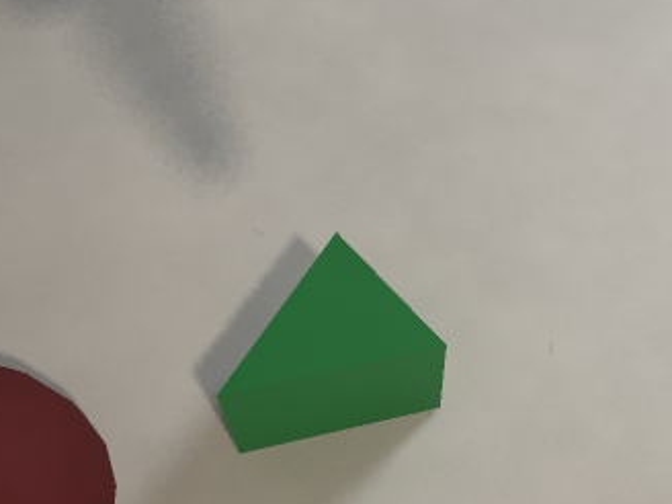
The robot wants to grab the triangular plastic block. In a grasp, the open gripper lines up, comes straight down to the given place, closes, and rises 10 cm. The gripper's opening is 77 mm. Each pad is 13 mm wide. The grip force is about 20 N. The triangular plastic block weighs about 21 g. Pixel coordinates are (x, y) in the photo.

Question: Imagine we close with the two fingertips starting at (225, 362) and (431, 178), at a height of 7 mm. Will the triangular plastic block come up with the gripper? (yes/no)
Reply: no
